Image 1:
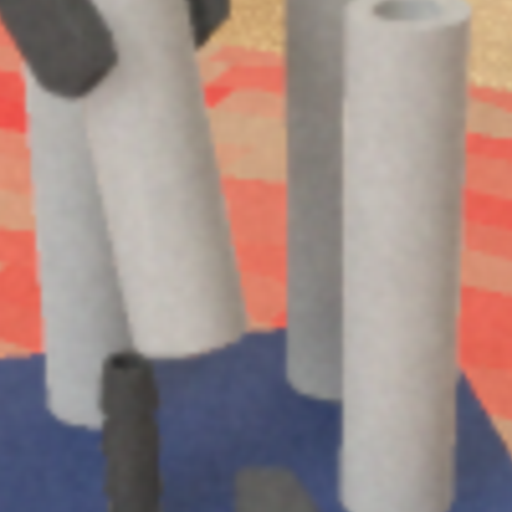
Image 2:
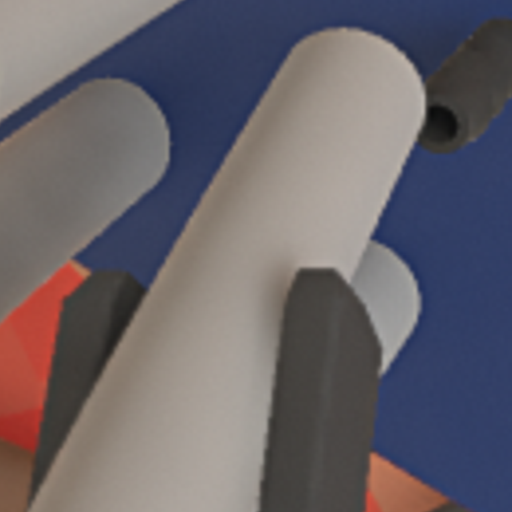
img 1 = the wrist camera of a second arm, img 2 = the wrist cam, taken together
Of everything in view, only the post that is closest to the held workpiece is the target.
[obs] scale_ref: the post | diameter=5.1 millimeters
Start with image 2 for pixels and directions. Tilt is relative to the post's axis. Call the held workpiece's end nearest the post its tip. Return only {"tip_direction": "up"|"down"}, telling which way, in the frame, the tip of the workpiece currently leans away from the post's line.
{"tip_direction": "up"}

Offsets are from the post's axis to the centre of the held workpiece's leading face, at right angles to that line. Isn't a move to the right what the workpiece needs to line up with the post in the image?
Yes

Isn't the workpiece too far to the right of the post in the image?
No

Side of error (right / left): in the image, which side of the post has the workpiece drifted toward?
Left

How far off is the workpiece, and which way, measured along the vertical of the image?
2.5 mm toward the top
